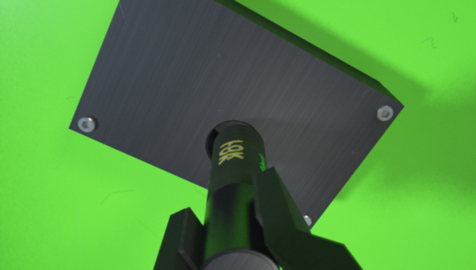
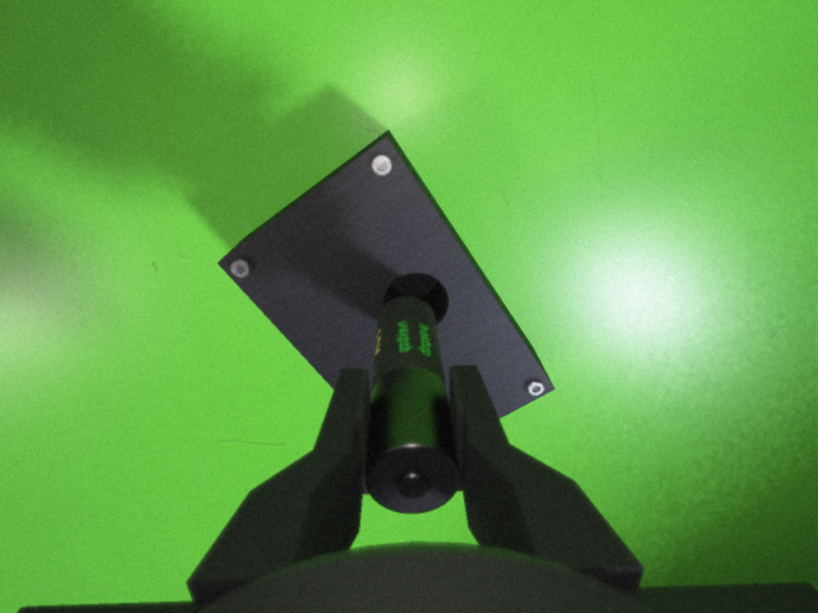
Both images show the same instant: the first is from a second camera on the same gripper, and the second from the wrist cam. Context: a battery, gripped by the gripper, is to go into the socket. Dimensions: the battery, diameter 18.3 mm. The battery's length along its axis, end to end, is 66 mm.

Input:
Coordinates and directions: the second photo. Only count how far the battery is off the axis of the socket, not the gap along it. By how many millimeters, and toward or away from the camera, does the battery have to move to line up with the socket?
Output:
2.4 mm toward the camera.
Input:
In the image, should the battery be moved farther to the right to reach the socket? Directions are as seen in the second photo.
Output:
Yes
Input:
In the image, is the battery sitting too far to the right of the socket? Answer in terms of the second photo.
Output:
No
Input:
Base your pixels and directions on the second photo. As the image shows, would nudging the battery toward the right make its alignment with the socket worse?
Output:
No
